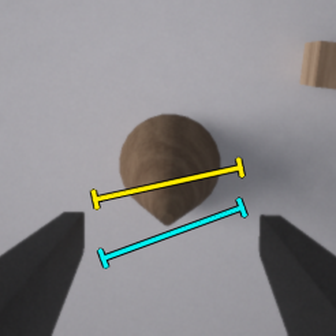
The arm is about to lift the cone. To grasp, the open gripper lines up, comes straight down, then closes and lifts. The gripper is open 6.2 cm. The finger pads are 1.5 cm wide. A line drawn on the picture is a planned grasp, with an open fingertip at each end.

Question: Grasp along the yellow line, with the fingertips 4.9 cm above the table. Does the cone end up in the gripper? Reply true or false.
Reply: true
